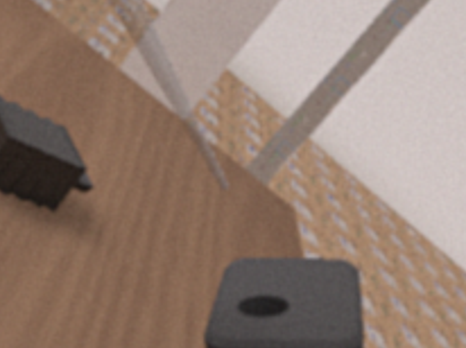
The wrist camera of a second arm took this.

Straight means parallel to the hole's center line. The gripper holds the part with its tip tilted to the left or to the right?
The tip is tilted to the right.
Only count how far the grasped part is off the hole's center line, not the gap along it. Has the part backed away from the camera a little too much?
Yes
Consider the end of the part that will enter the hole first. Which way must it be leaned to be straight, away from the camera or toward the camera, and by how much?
Toward the camera, 4°
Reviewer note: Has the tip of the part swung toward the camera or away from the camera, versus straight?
The tip has swung 4° away from the camera.
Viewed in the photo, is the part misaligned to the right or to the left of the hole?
Left
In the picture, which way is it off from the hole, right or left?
left
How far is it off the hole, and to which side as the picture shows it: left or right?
5.0 mm to the left
